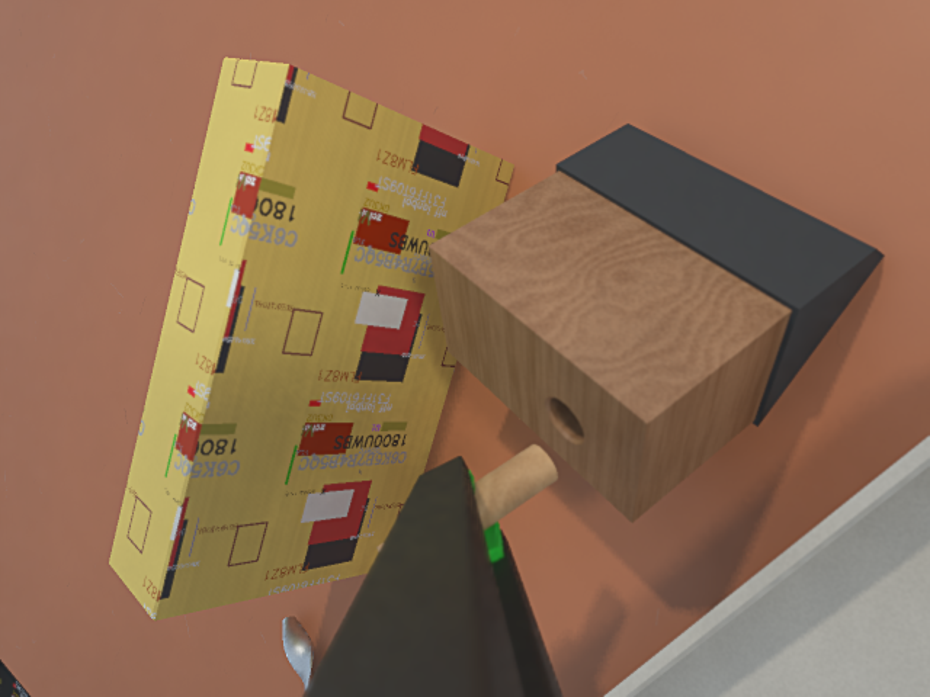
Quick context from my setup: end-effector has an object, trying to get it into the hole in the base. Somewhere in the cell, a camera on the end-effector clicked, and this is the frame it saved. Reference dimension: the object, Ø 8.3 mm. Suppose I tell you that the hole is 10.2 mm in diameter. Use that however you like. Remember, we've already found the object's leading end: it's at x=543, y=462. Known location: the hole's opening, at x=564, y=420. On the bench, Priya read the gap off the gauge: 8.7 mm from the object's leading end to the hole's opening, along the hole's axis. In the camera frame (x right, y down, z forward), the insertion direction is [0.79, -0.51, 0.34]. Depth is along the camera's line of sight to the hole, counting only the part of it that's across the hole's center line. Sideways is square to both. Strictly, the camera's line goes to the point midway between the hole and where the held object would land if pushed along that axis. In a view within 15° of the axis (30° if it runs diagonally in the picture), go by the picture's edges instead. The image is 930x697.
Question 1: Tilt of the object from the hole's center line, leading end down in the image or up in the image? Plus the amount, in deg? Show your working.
Leading end at x=543, y=462
10 mm back along its center line: x=503, y=490
If it were straight, that would be at x=504, y=492
The difference has a component of 2.6 px up in the image
At about 5.35 px/mm, that's 2.6 / 5.35 = 0.5 mm
Its back end leans asin(0.5 / 10) = 3° that way, so its leading end points down in the image
=> down, 3 degrees
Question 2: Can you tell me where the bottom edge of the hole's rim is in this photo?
x=579, y=441
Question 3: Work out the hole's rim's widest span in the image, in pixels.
51 px
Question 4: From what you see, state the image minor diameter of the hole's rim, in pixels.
20 px
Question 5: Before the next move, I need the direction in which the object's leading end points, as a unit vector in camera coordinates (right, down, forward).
[0.81, -0.47, 0.35]
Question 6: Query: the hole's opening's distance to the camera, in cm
14.5 cm
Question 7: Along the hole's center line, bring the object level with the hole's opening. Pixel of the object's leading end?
x=576, y=438
